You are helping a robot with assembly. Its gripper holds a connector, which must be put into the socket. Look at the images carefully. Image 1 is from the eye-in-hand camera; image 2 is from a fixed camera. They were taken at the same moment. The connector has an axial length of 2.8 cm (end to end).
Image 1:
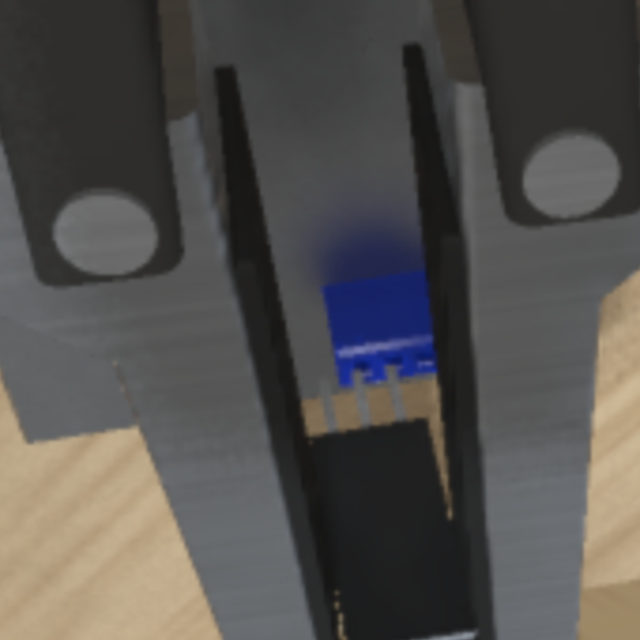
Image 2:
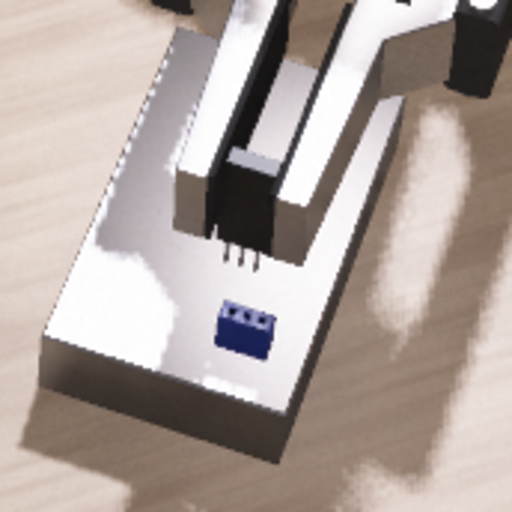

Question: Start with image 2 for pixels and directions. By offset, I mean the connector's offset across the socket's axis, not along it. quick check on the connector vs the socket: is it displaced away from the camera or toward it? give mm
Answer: away from the camera, 5 mm
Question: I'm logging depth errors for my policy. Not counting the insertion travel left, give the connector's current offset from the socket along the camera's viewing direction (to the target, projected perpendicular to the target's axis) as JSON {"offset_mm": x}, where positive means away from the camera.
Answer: {"offset_mm": 5}
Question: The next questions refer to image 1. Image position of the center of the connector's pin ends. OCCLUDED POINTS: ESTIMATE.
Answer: (356, 374)
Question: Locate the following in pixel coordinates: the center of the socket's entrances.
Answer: (394, 363)
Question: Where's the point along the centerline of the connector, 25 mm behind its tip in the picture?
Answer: (408, 629)
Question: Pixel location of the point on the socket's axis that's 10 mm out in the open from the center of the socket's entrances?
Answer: (413, 453)
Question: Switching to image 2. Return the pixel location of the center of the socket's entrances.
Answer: (247, 315)
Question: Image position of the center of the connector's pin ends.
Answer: (240, 265)
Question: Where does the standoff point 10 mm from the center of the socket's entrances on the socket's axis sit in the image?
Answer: (252, 279)
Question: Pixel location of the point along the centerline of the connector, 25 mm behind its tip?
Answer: (253, 172)
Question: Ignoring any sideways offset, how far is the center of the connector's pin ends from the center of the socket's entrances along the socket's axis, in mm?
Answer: 6 mm
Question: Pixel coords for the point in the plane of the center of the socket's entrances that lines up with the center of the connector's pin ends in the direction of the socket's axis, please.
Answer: (237, 286)
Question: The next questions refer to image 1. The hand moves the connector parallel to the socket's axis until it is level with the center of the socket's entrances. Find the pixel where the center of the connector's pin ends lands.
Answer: (346, 322)
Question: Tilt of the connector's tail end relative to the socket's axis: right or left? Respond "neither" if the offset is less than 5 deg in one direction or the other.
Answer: neither
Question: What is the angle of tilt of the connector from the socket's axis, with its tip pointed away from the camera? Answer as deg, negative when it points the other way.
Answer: 0.0
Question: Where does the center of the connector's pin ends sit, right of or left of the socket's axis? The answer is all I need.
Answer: left
